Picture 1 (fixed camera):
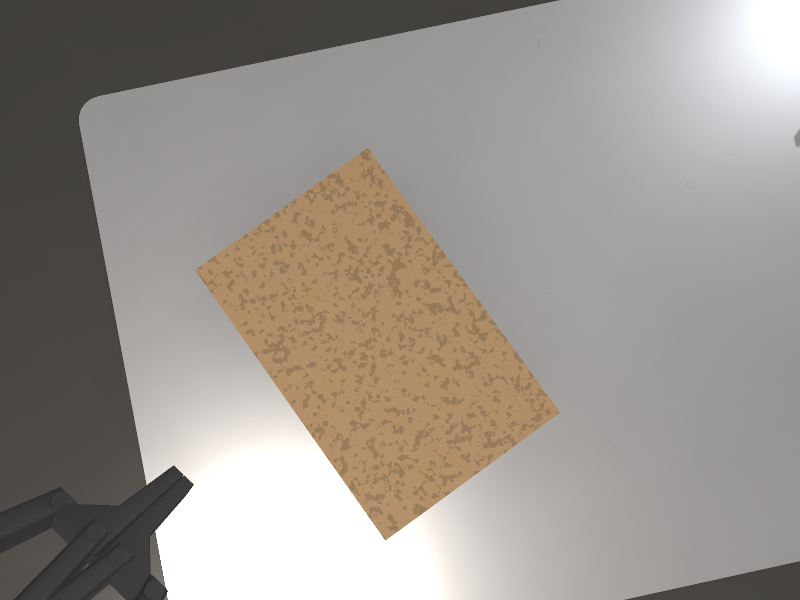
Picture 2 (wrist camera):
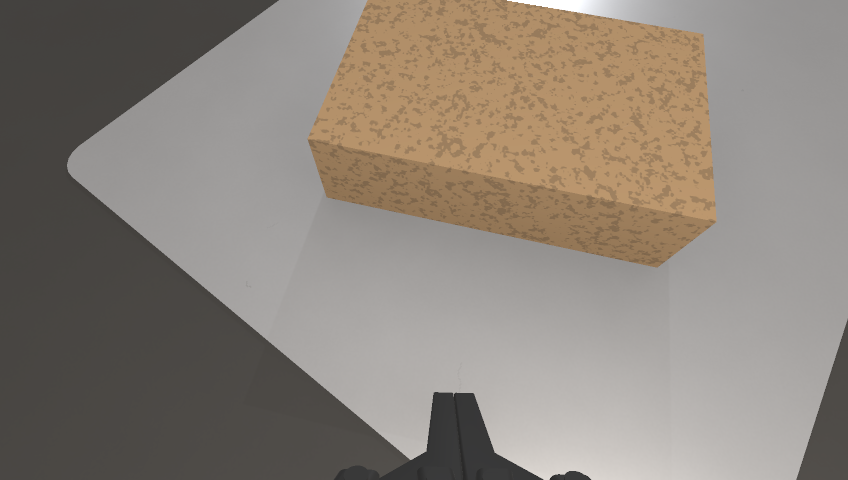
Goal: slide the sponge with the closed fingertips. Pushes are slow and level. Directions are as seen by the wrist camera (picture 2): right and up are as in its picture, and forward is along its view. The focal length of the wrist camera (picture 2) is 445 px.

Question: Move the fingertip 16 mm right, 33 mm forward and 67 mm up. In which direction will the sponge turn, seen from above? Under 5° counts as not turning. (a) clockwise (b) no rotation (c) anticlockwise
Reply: b

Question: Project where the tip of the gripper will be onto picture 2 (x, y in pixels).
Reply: [494, 172]

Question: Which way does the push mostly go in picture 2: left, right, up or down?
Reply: up

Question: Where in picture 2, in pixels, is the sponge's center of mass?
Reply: [511, 117]

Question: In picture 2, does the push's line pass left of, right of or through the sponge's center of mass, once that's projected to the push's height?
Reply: Through it

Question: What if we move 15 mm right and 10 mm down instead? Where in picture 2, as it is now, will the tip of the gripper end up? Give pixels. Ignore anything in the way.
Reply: [510, 451]
